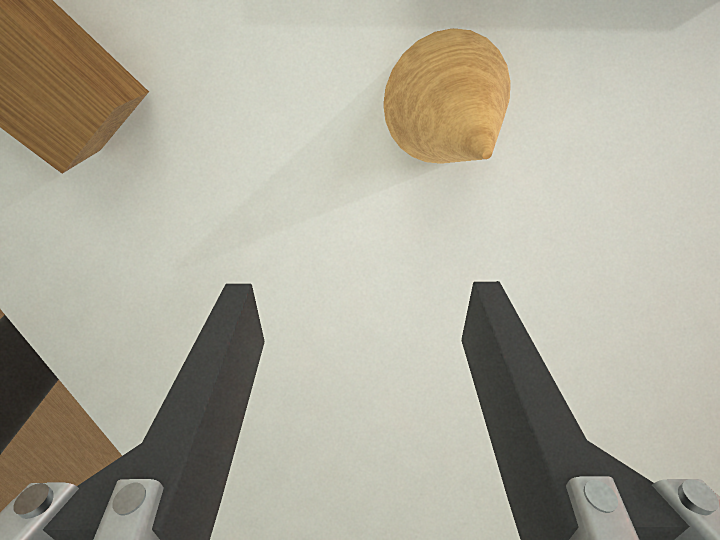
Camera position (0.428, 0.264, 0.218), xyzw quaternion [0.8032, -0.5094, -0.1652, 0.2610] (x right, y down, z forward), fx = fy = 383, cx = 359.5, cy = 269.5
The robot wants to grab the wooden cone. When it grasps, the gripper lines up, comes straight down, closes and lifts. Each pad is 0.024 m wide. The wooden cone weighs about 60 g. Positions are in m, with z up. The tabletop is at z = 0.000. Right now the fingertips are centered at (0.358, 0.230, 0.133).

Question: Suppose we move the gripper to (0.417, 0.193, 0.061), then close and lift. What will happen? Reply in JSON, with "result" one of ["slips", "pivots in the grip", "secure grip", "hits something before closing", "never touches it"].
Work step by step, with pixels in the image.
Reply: Open fingertips: (430, 117) and (588, 115)
Their height above the table: 0.061 m
Way in: clear.
The fingers overlap it by 0.021 m from their tips.
Width at the pads: 0.019 m
Once gripped, the pads press on it about 20° from head-on.
Weight: about 60 g
Center of mass: (454, 112), 0.002 m horizontally from the middle of where it's gripped
The pads can hold that.
Answer: {"result": "secure grip"}
